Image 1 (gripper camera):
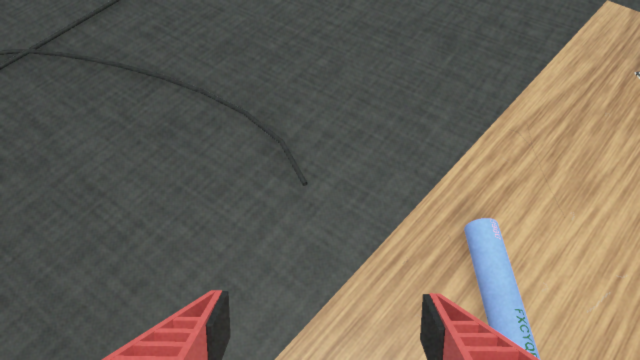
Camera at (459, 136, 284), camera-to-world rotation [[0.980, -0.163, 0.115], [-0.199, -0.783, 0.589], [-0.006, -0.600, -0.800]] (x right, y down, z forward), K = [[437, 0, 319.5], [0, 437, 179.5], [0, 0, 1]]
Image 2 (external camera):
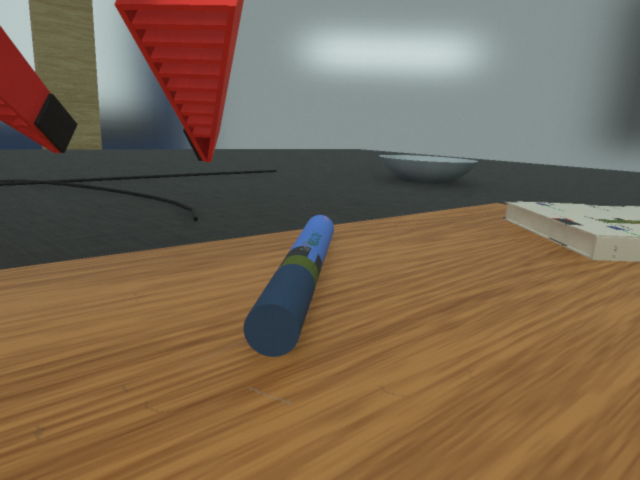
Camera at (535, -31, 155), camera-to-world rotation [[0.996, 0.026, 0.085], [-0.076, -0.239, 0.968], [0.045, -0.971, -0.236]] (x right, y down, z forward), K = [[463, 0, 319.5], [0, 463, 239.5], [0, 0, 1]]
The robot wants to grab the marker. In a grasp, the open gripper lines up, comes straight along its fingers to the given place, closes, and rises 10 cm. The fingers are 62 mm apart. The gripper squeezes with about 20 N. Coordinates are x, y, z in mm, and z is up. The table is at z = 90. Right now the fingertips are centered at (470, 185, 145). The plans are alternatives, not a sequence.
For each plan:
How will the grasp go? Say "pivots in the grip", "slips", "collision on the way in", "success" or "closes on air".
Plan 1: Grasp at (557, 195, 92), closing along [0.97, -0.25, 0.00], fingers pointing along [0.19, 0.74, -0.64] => collision on the way in
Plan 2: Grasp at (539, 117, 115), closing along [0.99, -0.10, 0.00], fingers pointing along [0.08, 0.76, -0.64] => closes on air
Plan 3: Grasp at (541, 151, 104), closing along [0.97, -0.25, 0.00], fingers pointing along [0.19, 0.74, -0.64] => success
